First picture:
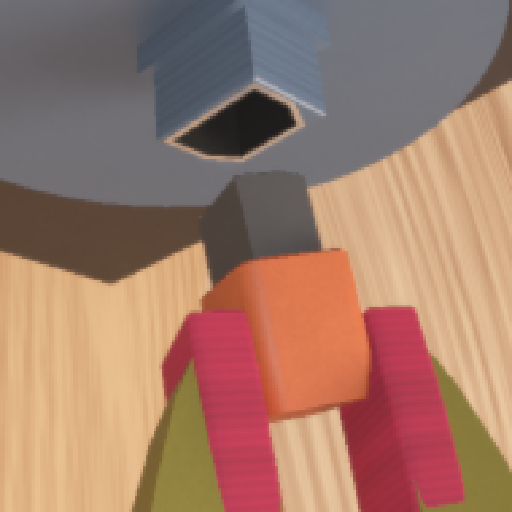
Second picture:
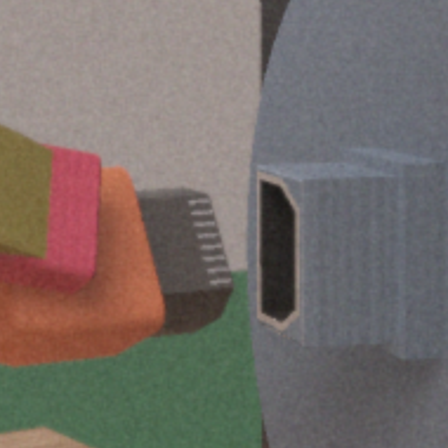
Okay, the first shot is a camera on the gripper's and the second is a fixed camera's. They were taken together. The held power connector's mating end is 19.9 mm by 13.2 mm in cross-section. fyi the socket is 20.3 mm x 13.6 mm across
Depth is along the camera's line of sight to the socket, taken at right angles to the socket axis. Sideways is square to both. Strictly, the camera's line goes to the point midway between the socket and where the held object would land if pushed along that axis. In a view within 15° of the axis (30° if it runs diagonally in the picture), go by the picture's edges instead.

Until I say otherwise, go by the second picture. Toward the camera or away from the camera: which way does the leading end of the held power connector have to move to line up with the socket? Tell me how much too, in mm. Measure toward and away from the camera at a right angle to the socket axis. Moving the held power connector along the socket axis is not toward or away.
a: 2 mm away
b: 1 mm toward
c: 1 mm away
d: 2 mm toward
c
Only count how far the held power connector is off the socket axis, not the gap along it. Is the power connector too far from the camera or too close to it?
Too close to the camera, by 1 mm.
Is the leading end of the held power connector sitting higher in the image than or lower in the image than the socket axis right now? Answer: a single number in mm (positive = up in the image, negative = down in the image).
0
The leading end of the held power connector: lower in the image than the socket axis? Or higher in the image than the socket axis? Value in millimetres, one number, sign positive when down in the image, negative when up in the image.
0
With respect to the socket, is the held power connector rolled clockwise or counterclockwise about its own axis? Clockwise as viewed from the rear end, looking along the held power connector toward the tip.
counterclockwise
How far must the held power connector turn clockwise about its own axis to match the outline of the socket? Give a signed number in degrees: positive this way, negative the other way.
27
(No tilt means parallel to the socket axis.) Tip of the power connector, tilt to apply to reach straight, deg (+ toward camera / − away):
13°
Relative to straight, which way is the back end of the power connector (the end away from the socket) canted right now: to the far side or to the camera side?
Camera side
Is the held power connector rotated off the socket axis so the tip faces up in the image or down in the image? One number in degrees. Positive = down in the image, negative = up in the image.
-3
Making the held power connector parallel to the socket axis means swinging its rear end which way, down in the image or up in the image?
up
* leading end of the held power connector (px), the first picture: (251, 194)
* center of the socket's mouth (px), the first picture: (240, 128)
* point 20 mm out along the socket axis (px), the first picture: (249, 236)
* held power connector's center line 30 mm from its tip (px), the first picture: (291, 376)
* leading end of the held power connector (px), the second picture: (199, 254)
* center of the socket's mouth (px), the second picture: (277, 253)
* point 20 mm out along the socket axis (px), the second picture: (147, 257)
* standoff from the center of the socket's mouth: 12 mm
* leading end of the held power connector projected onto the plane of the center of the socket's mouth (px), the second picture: (280, 251)
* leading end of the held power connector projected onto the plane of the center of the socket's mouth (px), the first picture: (246, 129)
